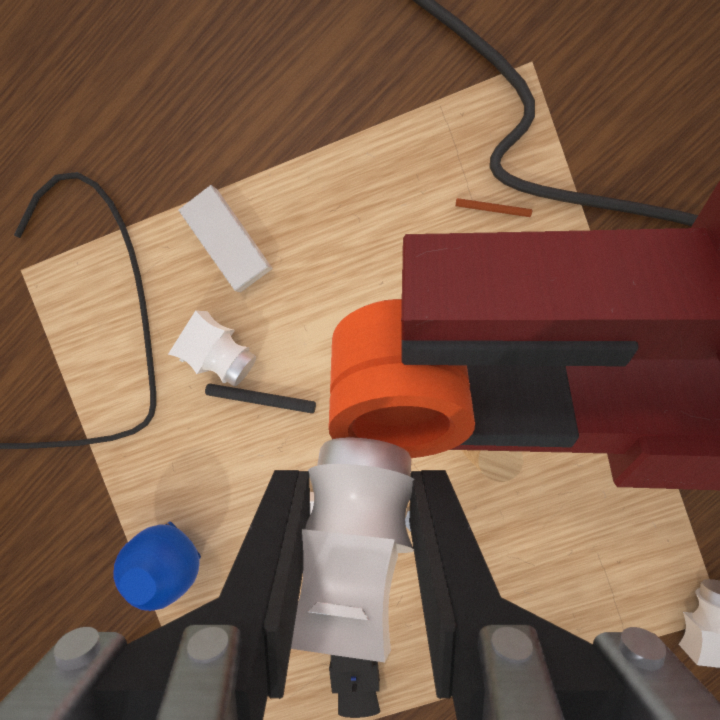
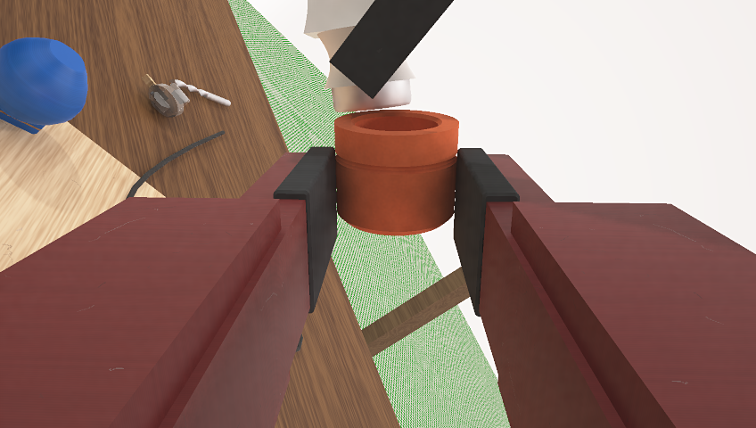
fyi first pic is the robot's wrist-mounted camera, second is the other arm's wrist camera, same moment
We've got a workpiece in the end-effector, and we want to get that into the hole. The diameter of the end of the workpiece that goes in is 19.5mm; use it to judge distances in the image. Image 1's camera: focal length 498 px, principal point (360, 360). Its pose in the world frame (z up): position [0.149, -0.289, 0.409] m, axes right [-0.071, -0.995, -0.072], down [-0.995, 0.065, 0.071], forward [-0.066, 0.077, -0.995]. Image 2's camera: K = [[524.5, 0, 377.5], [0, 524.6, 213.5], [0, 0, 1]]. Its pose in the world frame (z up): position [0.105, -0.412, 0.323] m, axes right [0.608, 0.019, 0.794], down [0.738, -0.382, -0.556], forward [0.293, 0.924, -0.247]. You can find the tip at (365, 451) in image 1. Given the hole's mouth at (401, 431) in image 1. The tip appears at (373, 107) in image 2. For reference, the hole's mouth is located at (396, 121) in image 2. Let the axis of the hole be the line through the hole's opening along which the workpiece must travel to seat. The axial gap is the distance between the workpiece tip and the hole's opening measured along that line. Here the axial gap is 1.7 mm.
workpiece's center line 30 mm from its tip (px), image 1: (348, 608)
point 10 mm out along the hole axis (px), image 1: (403, 478)
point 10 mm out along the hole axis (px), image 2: (397, 77)
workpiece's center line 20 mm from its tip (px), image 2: (363, 23)
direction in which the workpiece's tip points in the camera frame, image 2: [0.11, 0.96, 0.24]
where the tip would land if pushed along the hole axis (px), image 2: (373, 114)
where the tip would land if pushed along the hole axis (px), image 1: (365, 444)

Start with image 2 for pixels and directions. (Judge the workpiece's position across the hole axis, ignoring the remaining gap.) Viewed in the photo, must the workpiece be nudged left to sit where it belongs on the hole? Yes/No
No

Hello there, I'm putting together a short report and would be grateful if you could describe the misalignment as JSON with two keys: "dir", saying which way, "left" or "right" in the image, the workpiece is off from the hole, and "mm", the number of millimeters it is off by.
{"dir": "left", "mm": 5.7}

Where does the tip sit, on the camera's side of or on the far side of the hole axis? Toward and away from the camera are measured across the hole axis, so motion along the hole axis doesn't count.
far side

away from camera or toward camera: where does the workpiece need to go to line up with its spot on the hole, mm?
toward camera, 7.8 mm

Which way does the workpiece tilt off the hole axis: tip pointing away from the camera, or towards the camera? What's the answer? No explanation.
towards

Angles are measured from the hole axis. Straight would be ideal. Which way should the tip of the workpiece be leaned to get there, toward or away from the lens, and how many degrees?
Away from the lens, 7°

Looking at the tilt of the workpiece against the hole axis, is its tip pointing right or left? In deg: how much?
right, 6°

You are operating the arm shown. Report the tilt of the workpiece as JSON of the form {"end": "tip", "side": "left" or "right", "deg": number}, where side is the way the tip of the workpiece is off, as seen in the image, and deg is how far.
{"end": "tip", "side": "right", "deg": 6}

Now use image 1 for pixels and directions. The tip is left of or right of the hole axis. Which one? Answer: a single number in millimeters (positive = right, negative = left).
-7.4

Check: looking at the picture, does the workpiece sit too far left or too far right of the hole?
Too far left

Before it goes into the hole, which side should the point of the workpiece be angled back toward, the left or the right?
It should be angled back toward the left.

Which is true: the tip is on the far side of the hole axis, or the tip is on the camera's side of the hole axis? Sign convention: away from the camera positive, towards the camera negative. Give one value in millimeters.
6.1

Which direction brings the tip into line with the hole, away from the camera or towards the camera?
towards
